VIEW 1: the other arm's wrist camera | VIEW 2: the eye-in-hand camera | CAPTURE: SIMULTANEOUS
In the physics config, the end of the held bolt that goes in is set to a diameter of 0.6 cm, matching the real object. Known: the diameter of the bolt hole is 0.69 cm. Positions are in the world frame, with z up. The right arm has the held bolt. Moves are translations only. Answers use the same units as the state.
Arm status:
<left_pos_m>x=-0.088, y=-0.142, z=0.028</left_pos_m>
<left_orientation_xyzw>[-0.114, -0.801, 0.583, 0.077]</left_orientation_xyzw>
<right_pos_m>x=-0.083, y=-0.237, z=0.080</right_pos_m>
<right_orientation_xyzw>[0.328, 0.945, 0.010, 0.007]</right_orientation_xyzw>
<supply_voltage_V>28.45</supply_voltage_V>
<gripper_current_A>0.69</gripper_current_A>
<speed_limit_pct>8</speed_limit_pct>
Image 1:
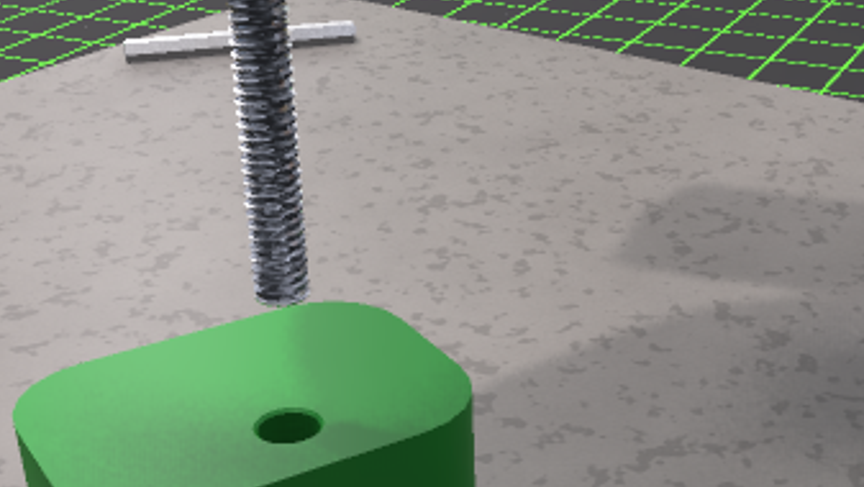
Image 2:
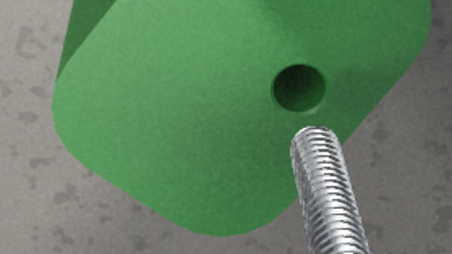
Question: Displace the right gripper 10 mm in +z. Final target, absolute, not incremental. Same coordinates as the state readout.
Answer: x=-0.083, y=-0.237, z=0.090

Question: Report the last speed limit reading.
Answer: 8%

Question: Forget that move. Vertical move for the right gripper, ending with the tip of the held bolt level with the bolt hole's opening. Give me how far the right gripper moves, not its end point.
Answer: x=0.000, y=0.000, z=-0.015
